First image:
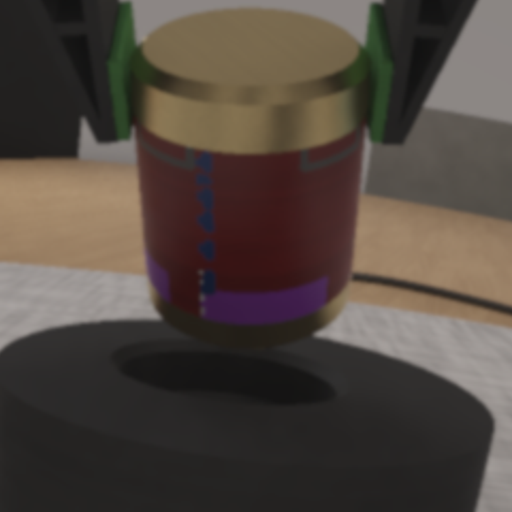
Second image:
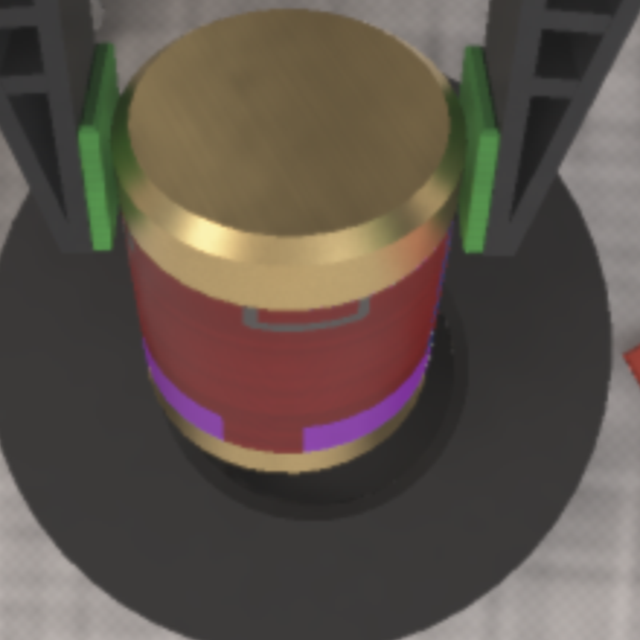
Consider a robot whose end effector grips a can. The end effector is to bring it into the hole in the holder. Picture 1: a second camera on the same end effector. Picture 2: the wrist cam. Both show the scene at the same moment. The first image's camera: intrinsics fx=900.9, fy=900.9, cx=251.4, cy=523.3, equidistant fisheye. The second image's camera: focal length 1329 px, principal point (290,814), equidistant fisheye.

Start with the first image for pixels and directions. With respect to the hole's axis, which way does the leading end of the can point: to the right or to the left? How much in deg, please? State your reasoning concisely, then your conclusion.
Leading end at (249,291)
30 mm back along its center line: (250,140)
If it were straight, that would be at (271,121)
The difference has a component of 18.3 px to the left
At about 6.21 px/mm, that's 18.3 / 6.21 = 2.9 mm
Its tail end leans asin(2.9 / 30) = 6° that way, so its leading end points to the right
Final answer: 6° right
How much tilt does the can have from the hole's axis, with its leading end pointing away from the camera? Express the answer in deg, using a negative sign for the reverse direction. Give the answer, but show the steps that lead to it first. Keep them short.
If it were straight, the can would be seen about 81° from end-on
It's seen about 52° from end-on
Its tail end leans 81 - 52 = 29° nearer to the camera, so its leading end points further from the camera
Final answer: 29
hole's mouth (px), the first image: (230,368)
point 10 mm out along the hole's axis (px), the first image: (237,313)
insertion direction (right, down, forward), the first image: [-0.13, 0.91, 0.41]
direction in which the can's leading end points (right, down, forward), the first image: [-0.01, 0.61, 0.79]
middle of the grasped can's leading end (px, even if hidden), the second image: (287,358)
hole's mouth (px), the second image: (311,366)
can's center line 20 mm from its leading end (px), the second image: (287,267)
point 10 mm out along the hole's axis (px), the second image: (303,362)
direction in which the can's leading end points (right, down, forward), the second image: [-0.01, 0.21, 0.98]
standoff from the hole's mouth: 14.4 mm
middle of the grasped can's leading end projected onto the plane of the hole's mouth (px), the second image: (299,363)
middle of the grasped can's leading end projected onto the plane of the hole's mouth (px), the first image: (238,369)
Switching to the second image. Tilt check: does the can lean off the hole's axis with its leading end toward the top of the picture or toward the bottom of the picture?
down
